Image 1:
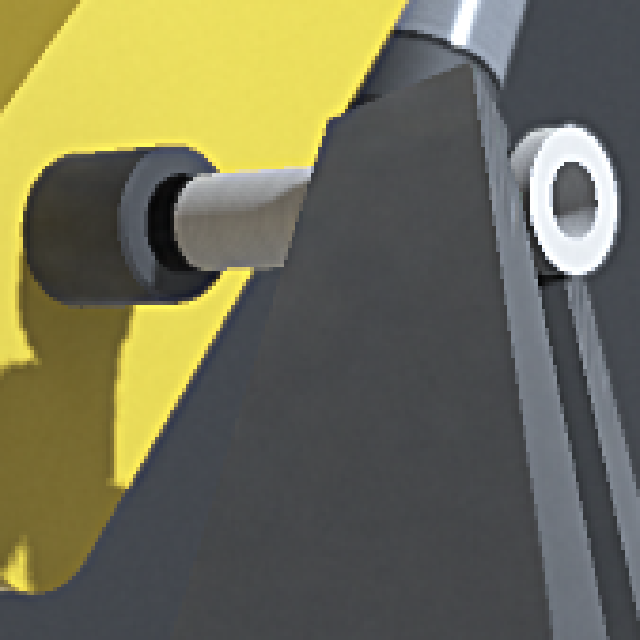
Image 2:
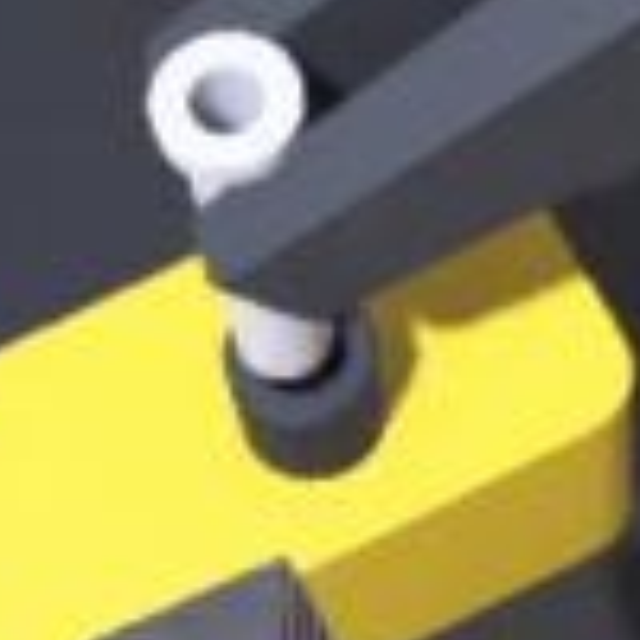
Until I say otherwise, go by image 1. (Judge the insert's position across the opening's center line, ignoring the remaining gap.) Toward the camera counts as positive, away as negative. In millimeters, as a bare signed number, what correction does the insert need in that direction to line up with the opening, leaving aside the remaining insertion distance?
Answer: 1.0
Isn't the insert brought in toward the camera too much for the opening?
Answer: No
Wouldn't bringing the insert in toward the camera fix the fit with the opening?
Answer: Yes
